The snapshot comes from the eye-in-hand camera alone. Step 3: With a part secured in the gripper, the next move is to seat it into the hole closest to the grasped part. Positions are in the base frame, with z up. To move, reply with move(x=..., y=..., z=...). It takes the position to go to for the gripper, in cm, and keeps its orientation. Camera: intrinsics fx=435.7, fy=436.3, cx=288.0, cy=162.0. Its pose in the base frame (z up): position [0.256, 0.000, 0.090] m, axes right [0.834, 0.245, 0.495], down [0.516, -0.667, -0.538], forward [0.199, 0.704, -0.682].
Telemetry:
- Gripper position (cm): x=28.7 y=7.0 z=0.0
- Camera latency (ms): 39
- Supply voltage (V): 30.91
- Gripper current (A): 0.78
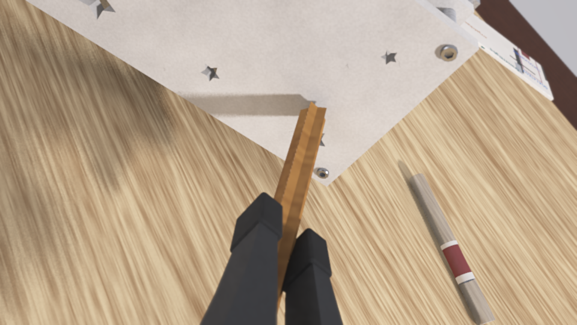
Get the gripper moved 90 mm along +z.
move(x=28.7, y=7.0, z=9.0)
